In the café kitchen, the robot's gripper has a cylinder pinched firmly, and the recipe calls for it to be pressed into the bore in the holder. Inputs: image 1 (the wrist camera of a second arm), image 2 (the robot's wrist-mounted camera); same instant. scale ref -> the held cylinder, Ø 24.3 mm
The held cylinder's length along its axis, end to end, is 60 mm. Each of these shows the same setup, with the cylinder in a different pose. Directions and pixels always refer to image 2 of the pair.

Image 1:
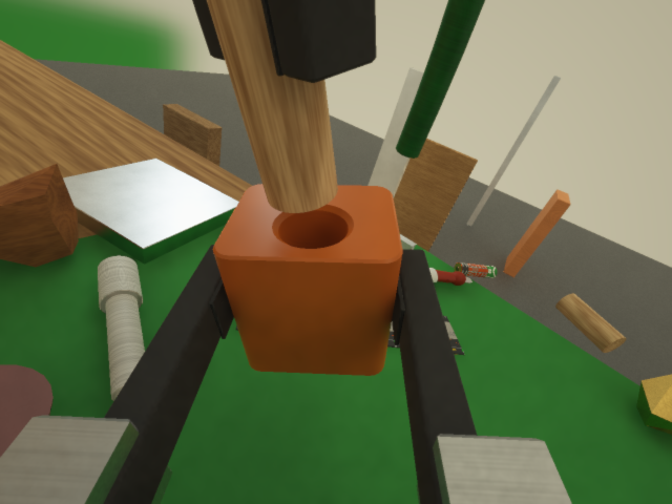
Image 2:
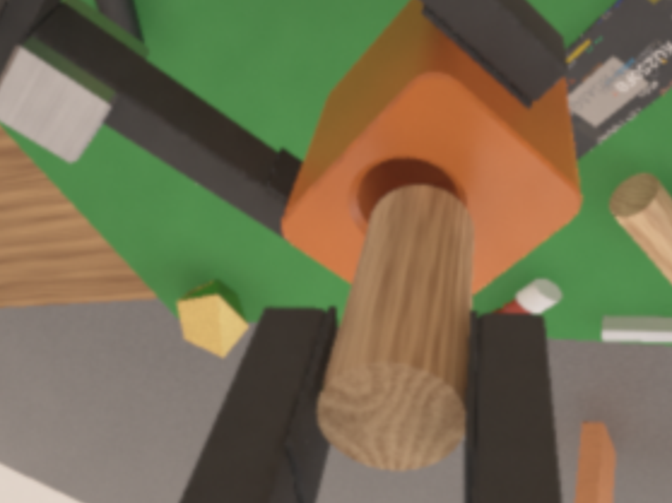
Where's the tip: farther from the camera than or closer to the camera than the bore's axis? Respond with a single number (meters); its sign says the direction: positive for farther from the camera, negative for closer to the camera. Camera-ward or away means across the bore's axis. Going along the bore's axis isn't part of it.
-0.0013
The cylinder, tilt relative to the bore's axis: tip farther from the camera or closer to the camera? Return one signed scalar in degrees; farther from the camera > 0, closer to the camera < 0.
+7
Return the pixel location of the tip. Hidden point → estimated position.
(421, 233)
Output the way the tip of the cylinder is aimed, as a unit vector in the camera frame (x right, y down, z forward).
[0.04, -0.59, 0.81]
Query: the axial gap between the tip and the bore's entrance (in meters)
0.0112 m

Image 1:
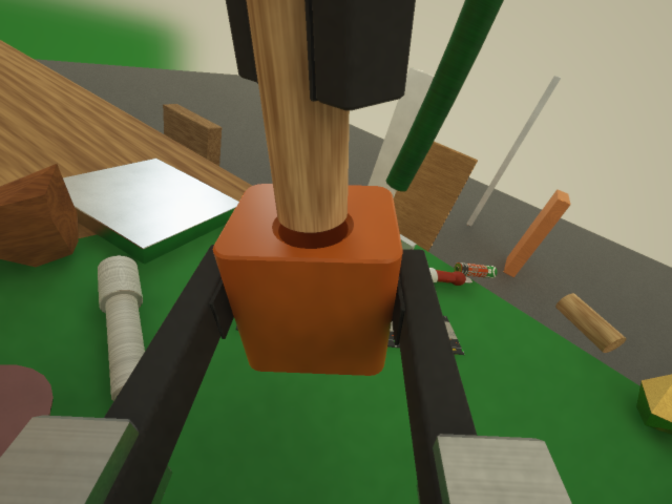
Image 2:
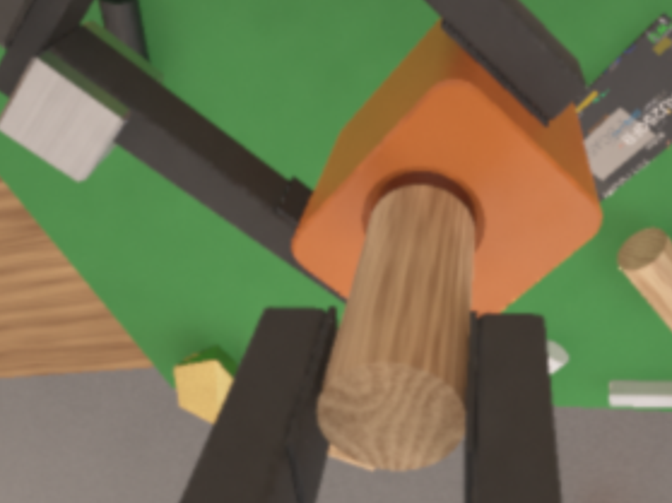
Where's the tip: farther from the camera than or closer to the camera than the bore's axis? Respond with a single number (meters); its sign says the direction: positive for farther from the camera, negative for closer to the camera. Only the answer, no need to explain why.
0.0000
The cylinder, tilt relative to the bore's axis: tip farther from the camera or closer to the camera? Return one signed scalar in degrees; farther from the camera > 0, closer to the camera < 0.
0
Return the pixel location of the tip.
(421, 233)
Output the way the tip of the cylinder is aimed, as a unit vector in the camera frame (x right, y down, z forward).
[0.04, -0.59, 0.81]
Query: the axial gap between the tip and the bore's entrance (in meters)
0.0047 m

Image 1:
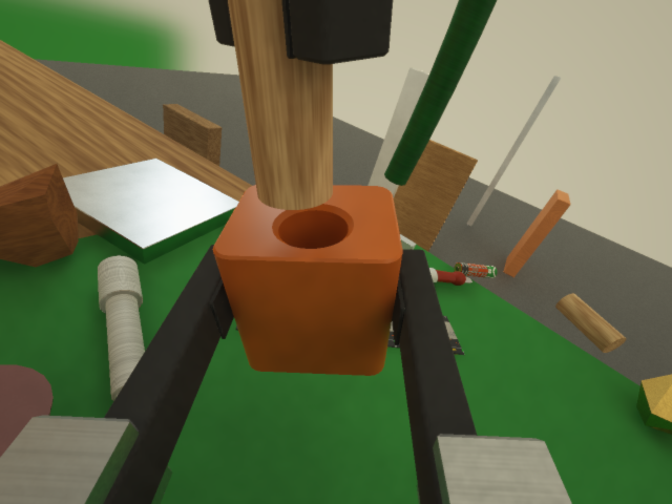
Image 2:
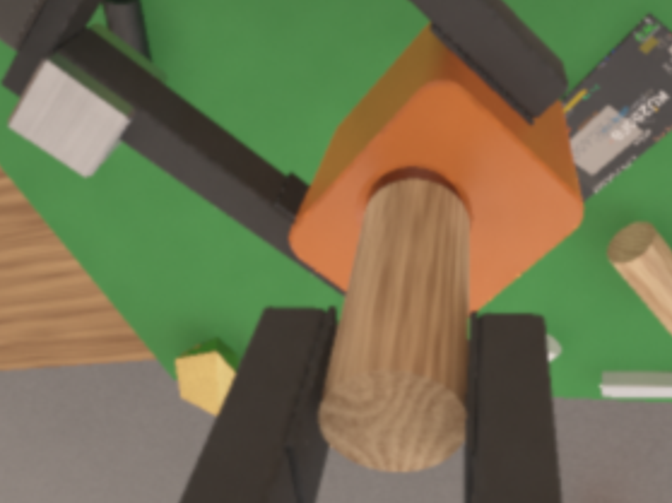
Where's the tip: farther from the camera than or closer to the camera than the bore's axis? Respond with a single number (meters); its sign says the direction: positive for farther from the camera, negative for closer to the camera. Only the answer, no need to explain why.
-0.0051
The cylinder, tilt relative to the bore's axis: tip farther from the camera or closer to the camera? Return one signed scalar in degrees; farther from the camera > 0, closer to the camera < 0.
-2
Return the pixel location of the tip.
(416, 227)
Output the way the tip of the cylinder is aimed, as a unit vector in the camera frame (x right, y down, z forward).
[0.01, -0.63, 0.78]
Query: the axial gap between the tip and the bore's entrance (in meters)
0.0134 m

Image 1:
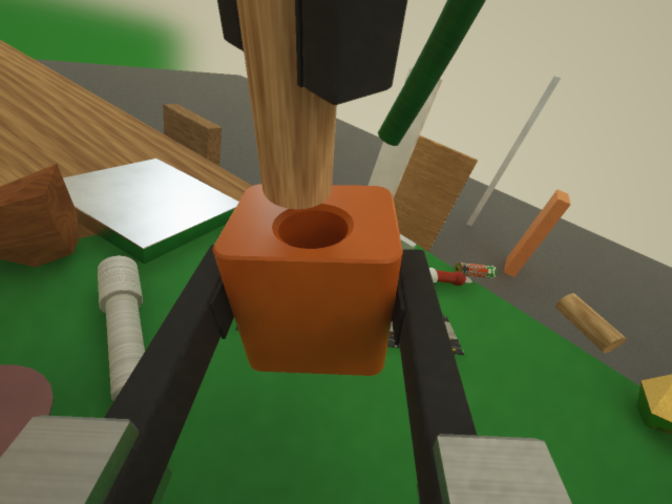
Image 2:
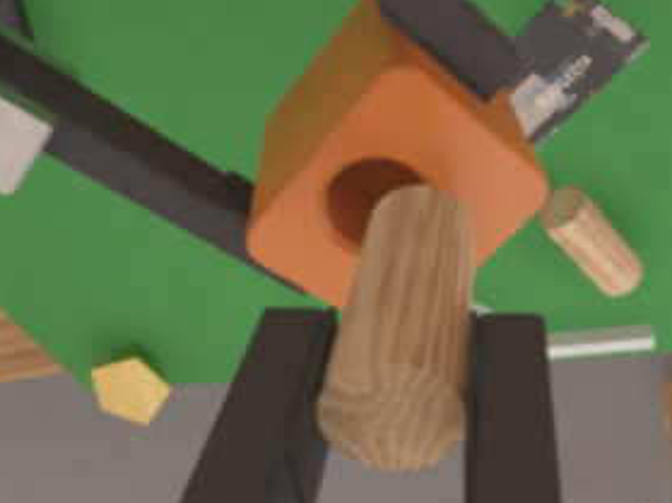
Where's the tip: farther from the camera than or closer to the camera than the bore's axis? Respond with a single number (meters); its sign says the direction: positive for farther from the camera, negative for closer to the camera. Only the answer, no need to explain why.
+0.0014
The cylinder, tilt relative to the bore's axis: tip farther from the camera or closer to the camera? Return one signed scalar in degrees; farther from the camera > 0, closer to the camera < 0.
+4
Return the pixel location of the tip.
(421, 233)
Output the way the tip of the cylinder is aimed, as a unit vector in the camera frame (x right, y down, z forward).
[0.04, -0.59, 0.81]
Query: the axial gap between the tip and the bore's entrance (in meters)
0.0105 m

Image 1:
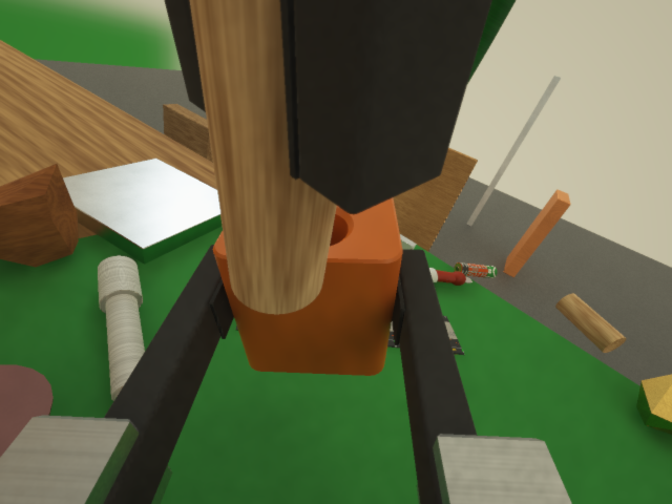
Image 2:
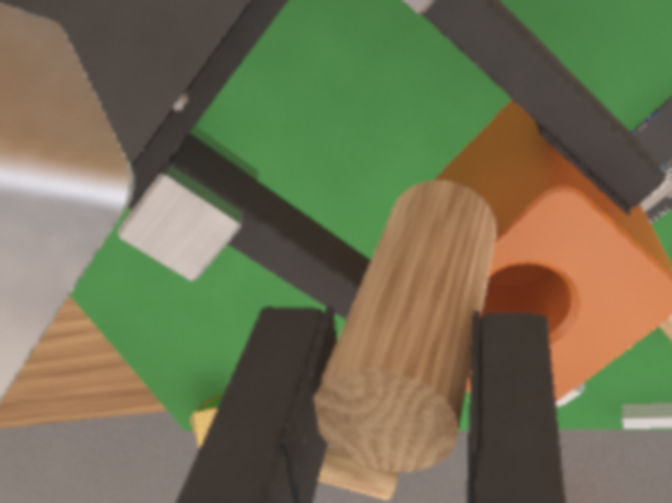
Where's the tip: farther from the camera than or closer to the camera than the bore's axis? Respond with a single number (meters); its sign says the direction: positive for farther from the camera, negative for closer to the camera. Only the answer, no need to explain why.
-0.0291
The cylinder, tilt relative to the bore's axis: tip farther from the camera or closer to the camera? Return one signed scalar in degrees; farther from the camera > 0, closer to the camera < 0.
-1
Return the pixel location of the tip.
(443, 228)
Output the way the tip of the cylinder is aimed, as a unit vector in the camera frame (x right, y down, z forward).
[0.14, -0.62, 0.77]
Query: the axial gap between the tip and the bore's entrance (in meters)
0.0051 m

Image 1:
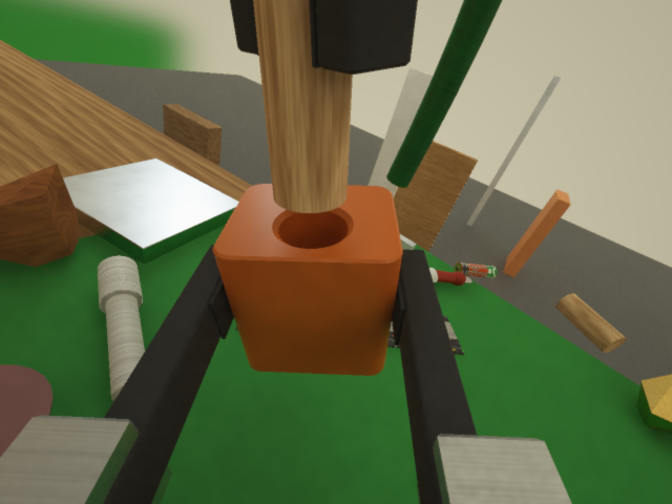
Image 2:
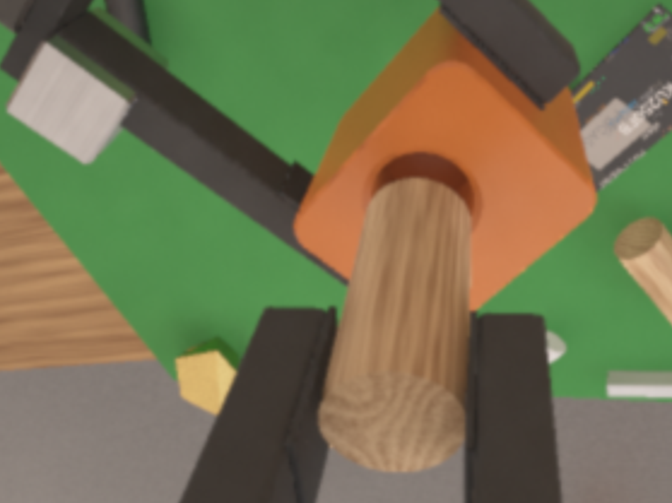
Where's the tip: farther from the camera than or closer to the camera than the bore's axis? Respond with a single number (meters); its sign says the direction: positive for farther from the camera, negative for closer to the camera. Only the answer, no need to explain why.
-0.0004
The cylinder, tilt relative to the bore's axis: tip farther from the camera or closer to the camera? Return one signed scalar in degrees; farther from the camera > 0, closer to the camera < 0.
-3
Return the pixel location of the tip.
(418, 225)
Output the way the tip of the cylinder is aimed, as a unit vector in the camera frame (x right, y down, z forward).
[0.02, -0.63, 0.77]
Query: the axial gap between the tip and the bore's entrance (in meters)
0.0115 m
